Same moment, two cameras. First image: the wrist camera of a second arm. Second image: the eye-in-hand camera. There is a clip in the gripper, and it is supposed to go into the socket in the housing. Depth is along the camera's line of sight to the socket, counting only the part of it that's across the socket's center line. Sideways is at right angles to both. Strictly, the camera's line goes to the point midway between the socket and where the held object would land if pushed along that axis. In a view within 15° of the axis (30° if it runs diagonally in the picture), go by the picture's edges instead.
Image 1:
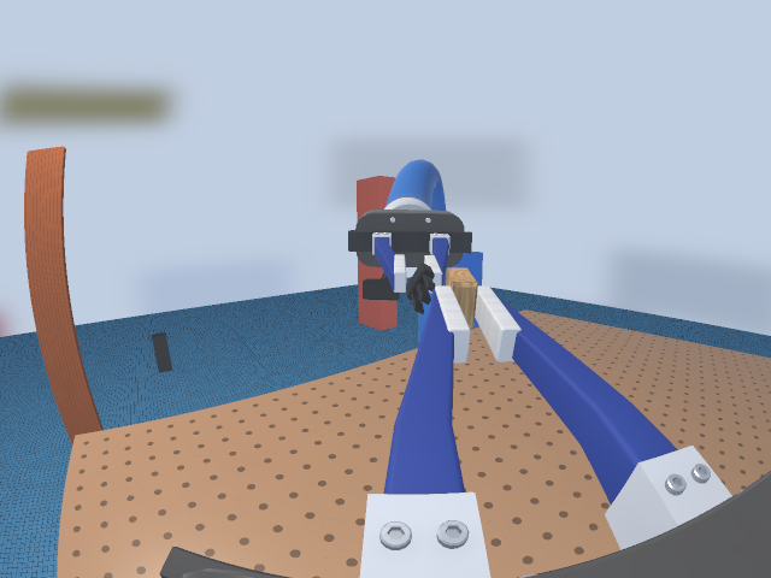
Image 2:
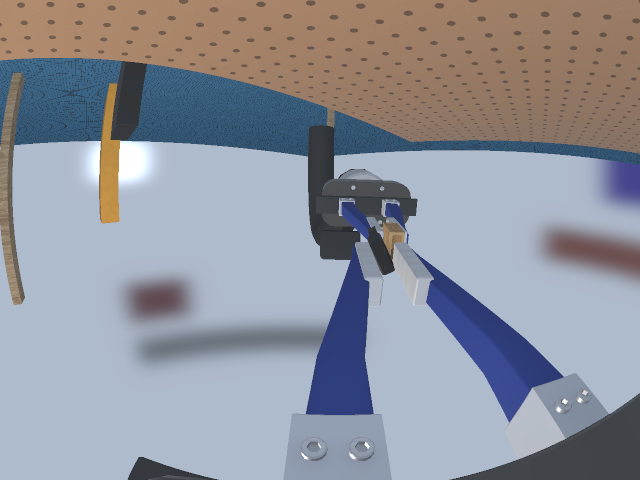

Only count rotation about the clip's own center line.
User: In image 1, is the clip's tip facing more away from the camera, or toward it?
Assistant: Toward
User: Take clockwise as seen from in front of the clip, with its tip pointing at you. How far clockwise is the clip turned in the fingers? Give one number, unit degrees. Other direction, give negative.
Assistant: 28.2
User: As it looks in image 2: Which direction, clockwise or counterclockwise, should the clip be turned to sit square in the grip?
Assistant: Clockwise
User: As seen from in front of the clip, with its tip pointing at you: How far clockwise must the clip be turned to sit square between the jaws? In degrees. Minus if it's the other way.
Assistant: -28.2
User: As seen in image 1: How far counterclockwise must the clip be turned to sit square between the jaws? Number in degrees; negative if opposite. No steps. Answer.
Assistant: 28.2
